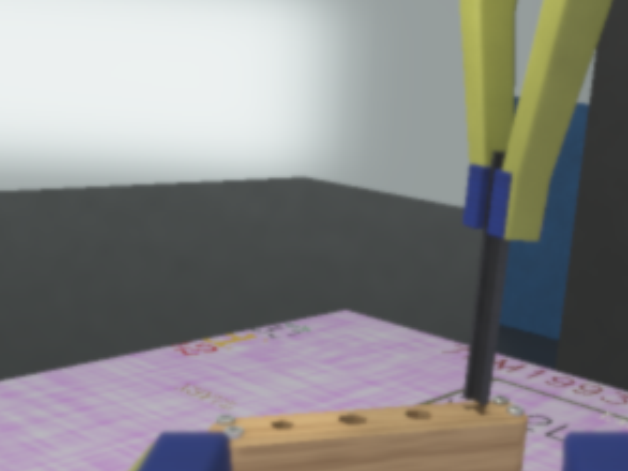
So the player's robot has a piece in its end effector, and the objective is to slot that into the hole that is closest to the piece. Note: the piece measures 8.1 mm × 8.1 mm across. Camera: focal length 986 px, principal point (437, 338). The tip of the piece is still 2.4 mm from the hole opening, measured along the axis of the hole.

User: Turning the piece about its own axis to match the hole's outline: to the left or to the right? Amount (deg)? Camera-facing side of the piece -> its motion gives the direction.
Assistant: Unclear from this view: probably between 7 deg left and 34 deg right. A closer look or another angle would help.

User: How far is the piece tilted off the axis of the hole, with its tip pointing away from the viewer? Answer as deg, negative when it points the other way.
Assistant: -2

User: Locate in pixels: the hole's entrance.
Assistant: (480, 409)

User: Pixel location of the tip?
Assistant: (479, 401)

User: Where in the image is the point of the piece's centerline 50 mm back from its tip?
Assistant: (497, 252)

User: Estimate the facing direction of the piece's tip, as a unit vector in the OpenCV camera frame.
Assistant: [-0.11, 0.97, 0.24]

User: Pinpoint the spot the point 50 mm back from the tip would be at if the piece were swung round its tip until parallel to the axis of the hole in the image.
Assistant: (494, 253)
